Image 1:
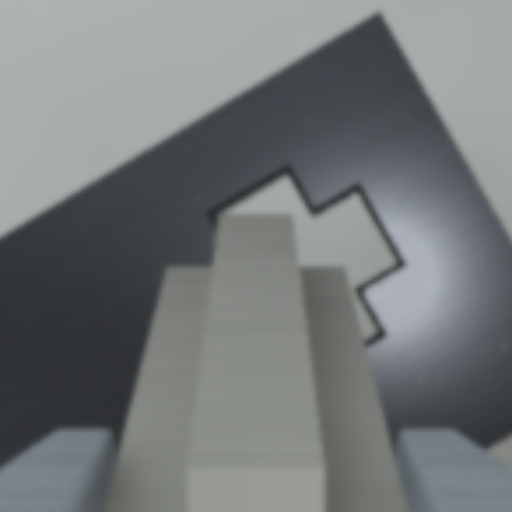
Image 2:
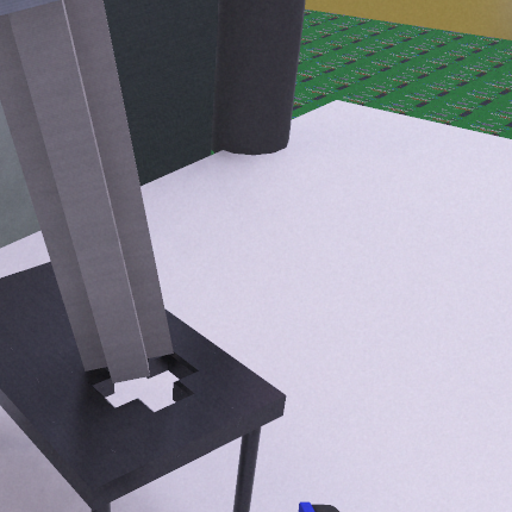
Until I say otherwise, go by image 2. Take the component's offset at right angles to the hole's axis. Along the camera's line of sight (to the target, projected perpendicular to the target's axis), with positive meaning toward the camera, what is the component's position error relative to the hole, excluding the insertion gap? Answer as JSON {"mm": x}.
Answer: {"mm": -5.1}
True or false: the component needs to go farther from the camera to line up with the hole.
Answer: False
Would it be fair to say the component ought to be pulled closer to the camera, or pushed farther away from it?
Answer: pulled
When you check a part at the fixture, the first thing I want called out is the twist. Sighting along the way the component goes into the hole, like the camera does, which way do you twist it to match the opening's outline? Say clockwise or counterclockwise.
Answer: counterclockwise
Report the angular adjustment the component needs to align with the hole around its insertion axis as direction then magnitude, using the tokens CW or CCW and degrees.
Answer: CCW 31
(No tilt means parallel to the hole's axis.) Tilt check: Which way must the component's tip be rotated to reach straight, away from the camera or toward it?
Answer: The tip must be rotated 5° toward the camera.
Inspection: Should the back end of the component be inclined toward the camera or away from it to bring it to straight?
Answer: The back end should be inclined 5° away from the camera.
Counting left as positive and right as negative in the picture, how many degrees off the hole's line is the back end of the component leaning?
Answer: 11°
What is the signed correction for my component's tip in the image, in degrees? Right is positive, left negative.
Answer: -11°
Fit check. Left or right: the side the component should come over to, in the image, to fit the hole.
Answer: Right
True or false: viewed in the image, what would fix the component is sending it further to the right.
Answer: True
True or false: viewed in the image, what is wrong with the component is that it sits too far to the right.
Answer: False
